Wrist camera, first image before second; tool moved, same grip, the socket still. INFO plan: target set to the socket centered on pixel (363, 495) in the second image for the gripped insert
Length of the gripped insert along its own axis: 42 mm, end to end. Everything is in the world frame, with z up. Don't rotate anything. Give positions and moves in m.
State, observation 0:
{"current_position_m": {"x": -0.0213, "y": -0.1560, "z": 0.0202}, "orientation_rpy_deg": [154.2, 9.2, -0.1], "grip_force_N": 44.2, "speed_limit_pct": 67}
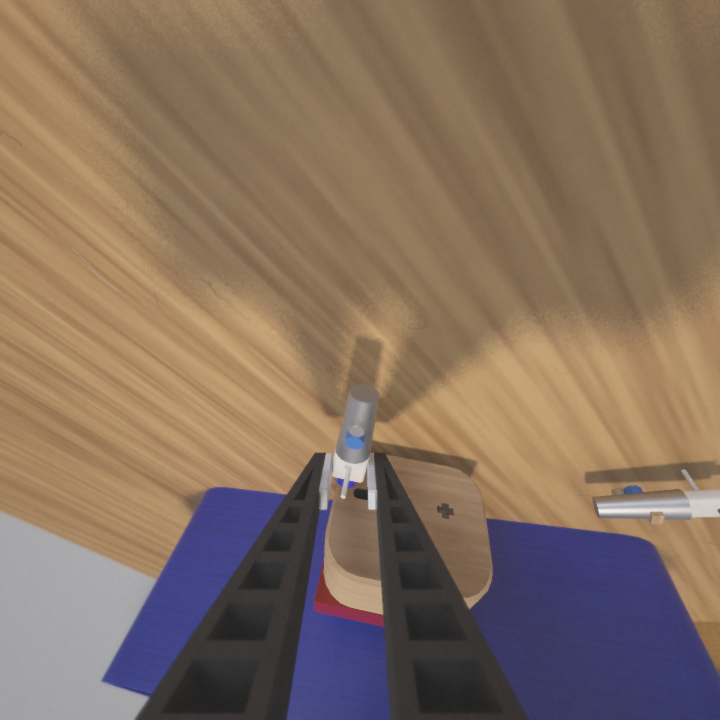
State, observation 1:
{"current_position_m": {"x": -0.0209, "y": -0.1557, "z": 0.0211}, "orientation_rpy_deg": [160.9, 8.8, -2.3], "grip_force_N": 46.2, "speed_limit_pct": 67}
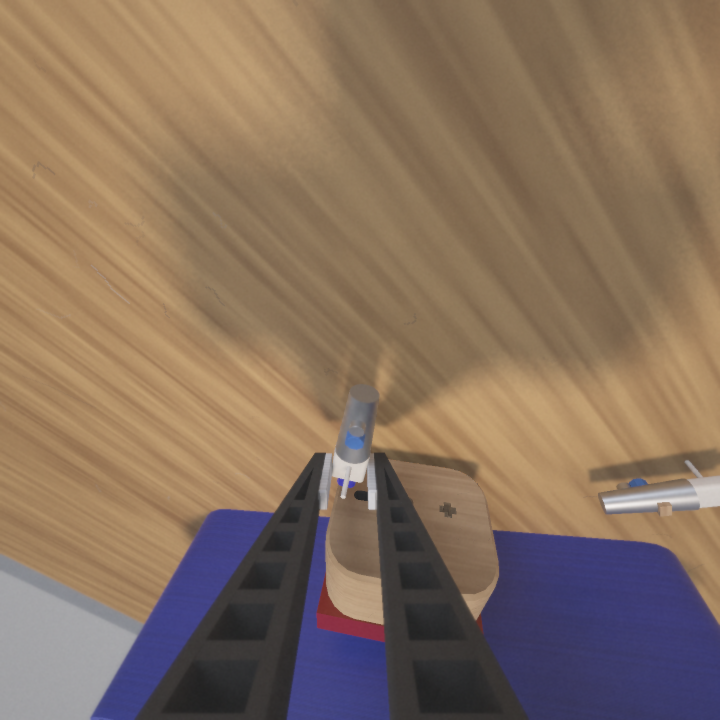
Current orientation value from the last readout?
[160.9, 8.8, -2.3]
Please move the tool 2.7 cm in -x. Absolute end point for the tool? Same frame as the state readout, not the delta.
{"x": -0.0479, "y": -0.1557, "z": 0.0211}
